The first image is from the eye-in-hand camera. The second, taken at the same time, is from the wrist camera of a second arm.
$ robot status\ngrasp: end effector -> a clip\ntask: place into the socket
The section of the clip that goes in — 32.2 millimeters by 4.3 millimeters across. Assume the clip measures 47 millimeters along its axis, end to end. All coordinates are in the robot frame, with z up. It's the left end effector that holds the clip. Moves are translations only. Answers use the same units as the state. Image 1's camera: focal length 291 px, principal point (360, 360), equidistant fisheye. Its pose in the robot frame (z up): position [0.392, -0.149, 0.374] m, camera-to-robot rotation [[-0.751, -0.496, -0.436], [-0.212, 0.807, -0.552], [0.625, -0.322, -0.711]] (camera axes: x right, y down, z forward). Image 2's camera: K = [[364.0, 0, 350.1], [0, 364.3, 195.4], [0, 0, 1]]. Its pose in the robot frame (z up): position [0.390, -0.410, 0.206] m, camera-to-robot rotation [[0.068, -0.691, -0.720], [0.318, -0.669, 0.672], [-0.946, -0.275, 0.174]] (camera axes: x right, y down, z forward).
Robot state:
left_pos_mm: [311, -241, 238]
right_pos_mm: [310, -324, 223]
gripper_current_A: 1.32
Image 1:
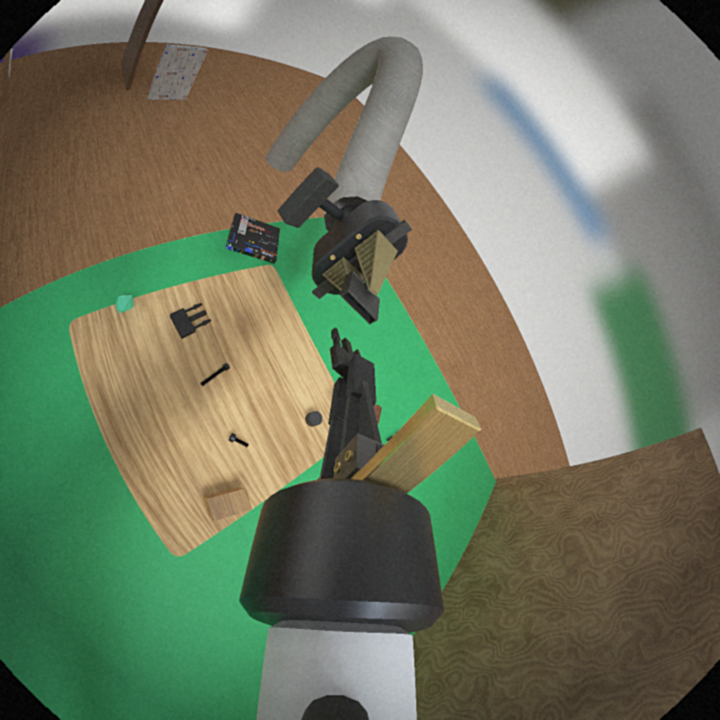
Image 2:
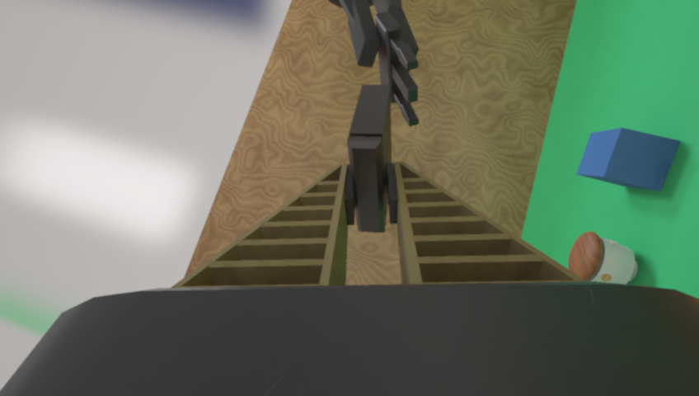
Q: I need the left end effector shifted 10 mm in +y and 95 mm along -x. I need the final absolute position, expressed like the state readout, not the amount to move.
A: [216, -231, 238]
